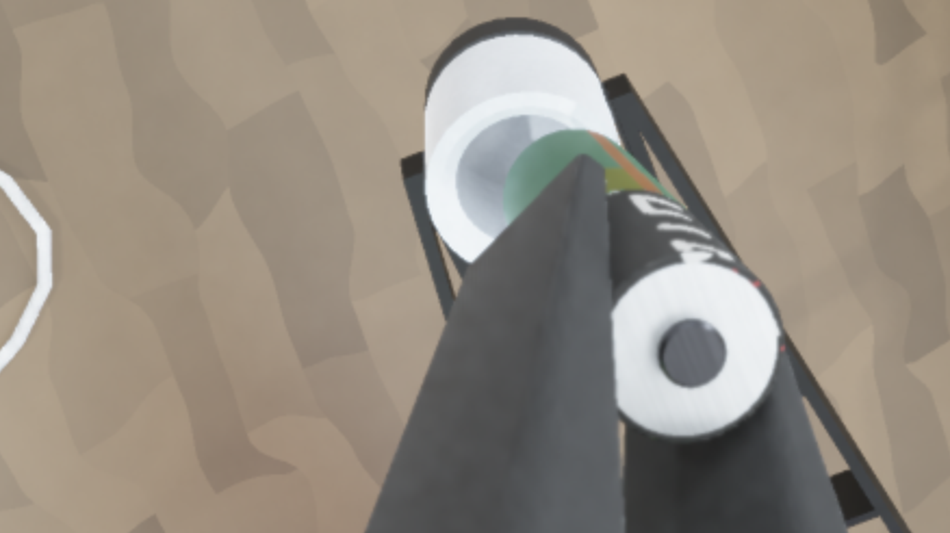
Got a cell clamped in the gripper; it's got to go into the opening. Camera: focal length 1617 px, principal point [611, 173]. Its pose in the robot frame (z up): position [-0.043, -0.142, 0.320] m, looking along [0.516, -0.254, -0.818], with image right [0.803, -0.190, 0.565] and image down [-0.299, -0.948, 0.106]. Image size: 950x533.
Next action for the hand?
Swing the cell's rear end 6° to the left and 10° away from the viewer, pivoting on its leading end. Move the cell 4.4 mm to the left and 3.7 mm away from the viewer. Then guide it straight in.
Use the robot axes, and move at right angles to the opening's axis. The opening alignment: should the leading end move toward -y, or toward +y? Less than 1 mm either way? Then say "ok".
-y
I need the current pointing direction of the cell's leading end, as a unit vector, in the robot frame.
[0.40, -0.01, -0.92]
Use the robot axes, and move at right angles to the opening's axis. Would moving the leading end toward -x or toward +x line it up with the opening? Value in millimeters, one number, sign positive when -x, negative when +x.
3.5
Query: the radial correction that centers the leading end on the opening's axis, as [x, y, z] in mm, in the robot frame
[-3.5, -3.5, -2.7]
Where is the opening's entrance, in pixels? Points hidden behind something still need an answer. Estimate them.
[527, 186]
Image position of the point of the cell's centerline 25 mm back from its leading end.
[621, 260]
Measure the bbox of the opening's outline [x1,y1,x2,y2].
[455, 119, 599, 251]
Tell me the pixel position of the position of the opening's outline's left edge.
[457, 200]
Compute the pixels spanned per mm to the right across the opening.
9.2
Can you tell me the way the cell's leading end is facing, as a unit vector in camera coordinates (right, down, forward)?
[-0.19, -0.20, 0.96]
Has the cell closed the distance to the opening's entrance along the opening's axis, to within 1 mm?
no
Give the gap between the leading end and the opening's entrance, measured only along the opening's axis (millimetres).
12.9
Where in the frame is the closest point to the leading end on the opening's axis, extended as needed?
[536, 237]
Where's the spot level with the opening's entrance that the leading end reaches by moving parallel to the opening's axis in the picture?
[561, 148]
